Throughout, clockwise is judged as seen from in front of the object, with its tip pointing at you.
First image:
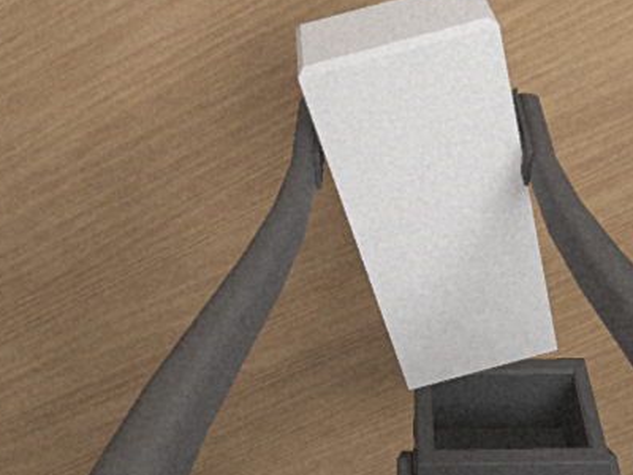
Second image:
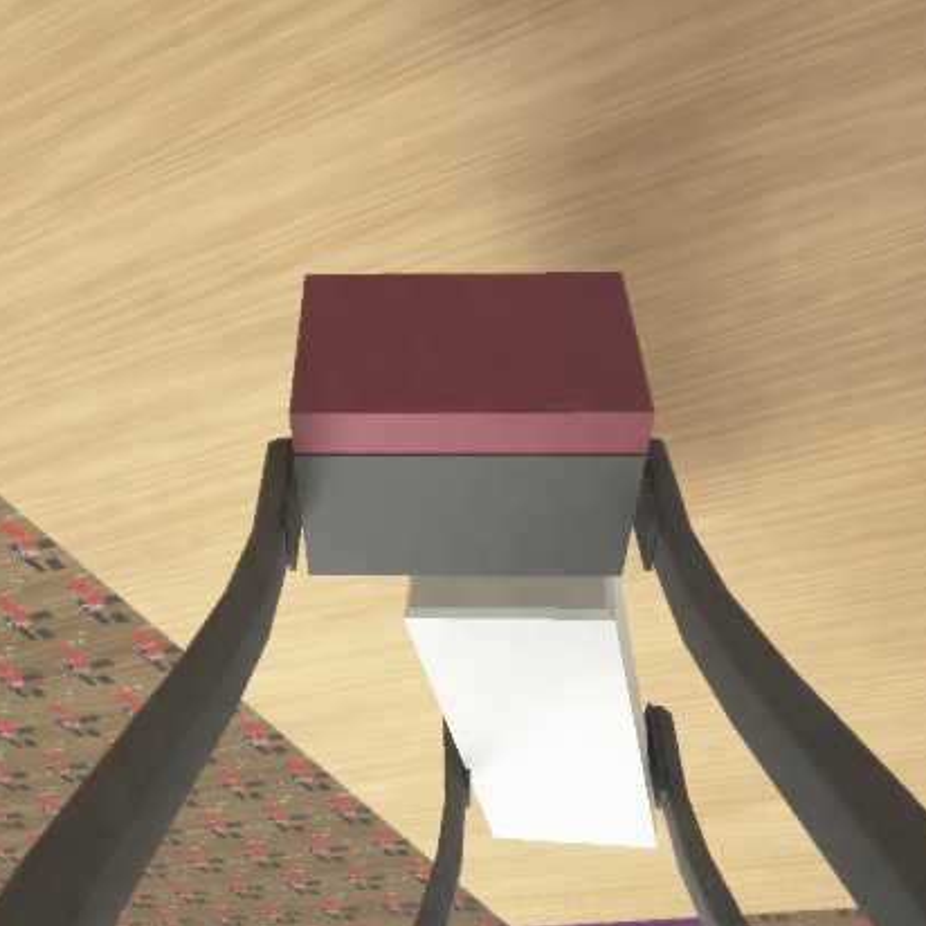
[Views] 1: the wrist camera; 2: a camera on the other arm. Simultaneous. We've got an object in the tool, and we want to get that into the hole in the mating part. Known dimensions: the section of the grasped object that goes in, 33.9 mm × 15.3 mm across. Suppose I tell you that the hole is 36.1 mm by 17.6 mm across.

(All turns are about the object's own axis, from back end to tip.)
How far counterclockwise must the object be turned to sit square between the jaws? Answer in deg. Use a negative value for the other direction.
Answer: 7.4

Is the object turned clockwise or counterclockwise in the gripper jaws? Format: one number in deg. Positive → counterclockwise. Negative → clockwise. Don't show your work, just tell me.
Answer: -7.4

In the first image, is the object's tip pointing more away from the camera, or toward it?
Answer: Away
